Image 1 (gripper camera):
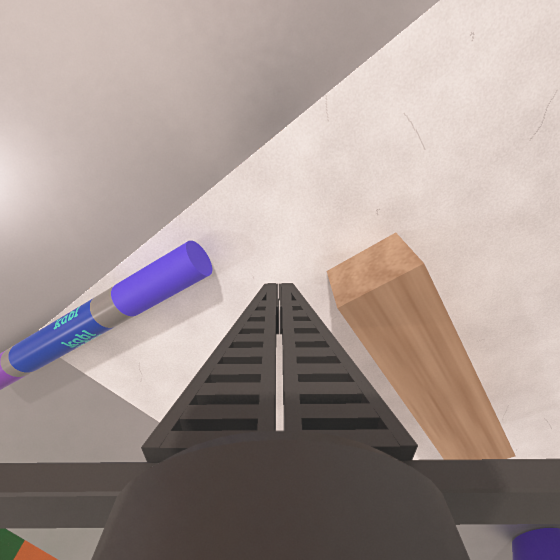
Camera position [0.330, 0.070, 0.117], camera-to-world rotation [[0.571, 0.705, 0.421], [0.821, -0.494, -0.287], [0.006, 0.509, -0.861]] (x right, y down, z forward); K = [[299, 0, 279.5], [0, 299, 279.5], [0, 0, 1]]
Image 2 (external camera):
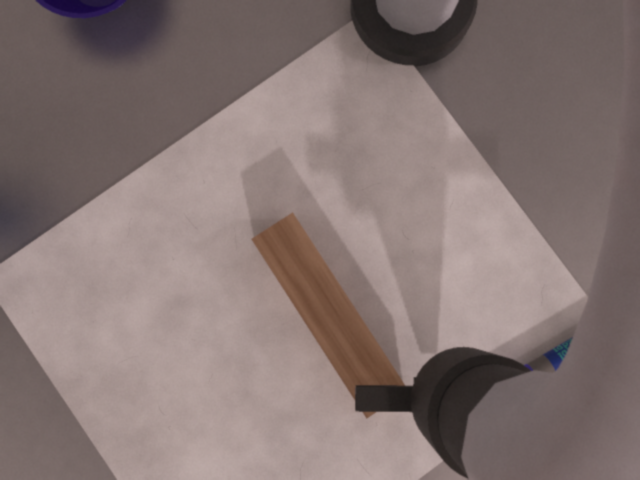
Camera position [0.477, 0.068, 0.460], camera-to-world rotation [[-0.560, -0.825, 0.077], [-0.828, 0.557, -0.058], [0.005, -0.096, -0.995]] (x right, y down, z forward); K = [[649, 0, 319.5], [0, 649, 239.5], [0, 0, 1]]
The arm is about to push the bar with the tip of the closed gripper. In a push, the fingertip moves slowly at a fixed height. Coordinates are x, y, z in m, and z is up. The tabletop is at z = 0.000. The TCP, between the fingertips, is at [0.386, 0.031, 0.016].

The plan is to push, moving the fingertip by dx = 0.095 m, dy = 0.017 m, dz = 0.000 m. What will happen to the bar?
It slides along with almost no turn.

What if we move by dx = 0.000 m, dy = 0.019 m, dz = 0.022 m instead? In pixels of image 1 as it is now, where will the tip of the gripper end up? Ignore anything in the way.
[325, 307]
